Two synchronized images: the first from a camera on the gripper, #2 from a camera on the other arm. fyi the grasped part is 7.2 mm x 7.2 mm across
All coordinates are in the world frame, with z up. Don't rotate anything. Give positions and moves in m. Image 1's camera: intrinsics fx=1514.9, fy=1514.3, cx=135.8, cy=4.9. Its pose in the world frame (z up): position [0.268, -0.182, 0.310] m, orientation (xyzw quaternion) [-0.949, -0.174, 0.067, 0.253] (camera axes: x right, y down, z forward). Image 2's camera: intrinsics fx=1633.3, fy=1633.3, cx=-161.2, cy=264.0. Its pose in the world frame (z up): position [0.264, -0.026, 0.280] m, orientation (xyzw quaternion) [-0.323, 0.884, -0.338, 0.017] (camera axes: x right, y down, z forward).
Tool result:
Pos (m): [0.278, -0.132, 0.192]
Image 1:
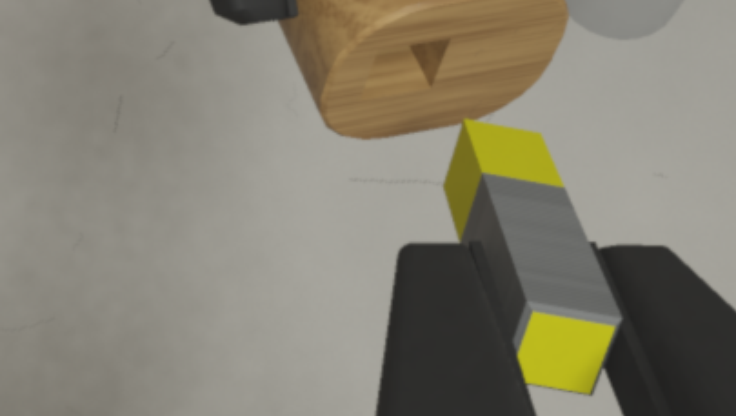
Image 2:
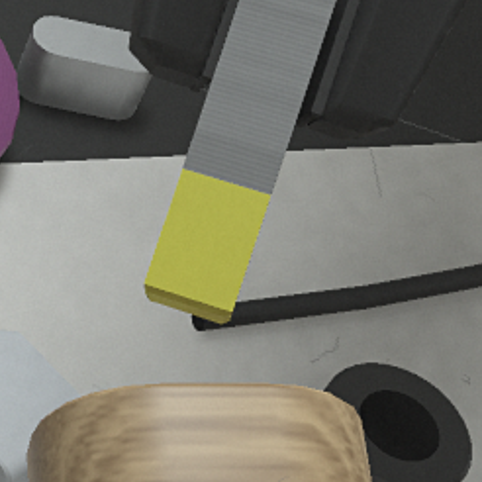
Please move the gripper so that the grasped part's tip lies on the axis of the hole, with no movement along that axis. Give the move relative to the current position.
[-0.003, -0.002, 0.001]
